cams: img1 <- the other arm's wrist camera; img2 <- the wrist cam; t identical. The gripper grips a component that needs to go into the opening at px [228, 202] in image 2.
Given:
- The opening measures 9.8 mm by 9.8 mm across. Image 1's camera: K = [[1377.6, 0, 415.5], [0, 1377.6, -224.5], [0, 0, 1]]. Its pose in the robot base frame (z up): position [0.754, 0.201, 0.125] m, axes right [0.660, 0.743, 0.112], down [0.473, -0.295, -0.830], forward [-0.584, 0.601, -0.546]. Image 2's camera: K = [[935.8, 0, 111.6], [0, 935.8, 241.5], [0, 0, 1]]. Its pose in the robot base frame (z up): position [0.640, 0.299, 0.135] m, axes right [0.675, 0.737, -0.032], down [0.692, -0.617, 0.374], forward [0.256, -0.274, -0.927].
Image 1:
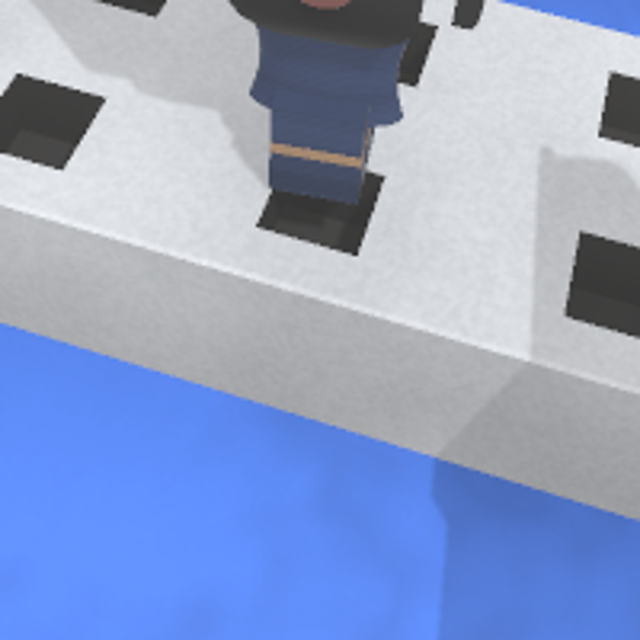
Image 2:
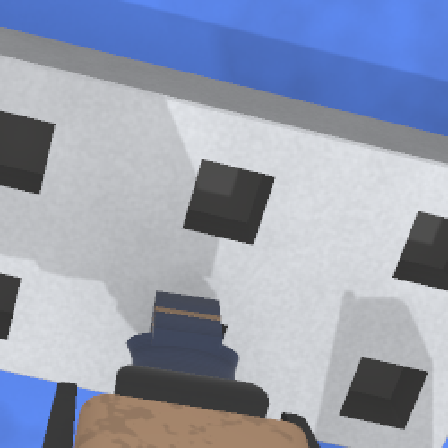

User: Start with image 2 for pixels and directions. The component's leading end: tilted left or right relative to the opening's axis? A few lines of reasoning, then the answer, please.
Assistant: Leading end at (182, 322)
20 mm back along its center line: (183, 399)
If it were straight, that would be at (189, 398)
The difference has a component of 5.6 px left
At about 8.49 px/mm, that's 5.6 / 8.49 = 0.7 mm
Its rear end leans asin(0.7 / 20) = 2° that way, so its leading end points right
Answer: Right
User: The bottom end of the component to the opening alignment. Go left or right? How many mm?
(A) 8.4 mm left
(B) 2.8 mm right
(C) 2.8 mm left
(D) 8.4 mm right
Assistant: D
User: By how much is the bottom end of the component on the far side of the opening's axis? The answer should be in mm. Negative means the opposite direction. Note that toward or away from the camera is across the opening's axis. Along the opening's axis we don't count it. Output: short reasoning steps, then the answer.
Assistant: Image 2: leading end at (182, 322), opening at (228, 202)
Image 1: leading end at (322, 163), opening at (384, 44)
Let g be the gap along the axis, d the offset away from image 2's camera, and s the offset to the right in image 2
s ≈ -8.4 mm
In image 2 it looks 14.4 mm out along the axis: 0.35 g + 0.93 d + 0.09 s = 14.4
In image 1 it looks -12.1 mm out along the axis: 0.72 g - 0.68 d + 0.16 s = -12.1
Solving: g = 0.3 mm, d = 16.2 mm
Answer: +16.2
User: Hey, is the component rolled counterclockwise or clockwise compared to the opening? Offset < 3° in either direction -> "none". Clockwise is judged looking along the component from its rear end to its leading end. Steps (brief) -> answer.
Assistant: Across its leading end, its midline runs from (153, 317) to (212, 326)
Matched to the opening, that would run from (153, 314) to (211, 329)
So it's rolled about 6° counterclockwise
Answer: Counterclockwise
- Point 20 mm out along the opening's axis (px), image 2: (243, 263)
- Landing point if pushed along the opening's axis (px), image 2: (182, 320)
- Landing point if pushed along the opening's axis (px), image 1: (322, 165)
